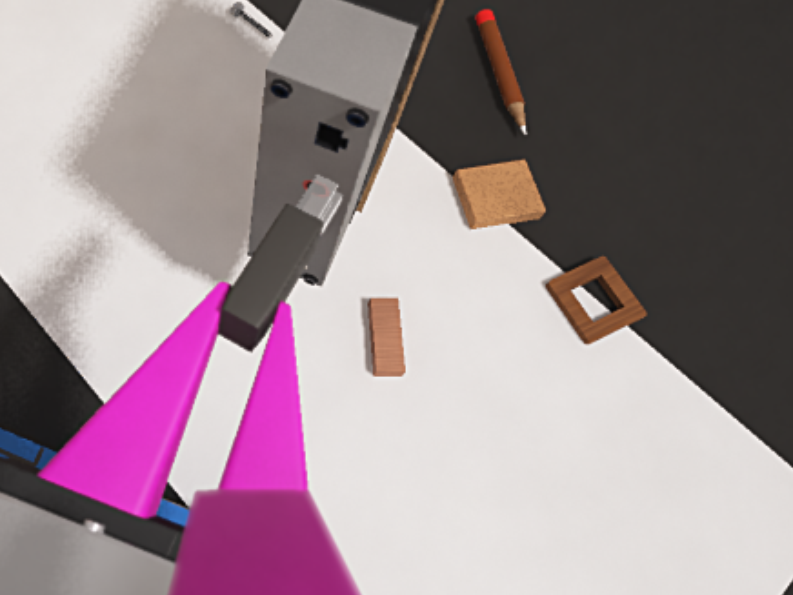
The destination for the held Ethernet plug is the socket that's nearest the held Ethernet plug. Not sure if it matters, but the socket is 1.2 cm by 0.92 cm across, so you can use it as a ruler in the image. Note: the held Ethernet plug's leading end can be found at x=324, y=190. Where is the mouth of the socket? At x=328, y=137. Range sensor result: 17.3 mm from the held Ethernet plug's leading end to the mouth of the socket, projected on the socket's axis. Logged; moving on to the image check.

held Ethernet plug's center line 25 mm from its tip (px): x=284, y=253
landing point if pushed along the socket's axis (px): x=345, y=143

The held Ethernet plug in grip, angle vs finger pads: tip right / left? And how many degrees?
10° right

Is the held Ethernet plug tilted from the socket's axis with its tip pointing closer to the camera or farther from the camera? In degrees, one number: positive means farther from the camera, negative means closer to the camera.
8

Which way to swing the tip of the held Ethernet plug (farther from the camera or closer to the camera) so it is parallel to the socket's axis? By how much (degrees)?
8° closer

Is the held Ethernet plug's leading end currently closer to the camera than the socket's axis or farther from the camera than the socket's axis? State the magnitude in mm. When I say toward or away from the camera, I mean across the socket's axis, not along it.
0.7 mm closer

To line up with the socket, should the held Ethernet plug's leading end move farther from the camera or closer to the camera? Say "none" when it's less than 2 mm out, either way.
none
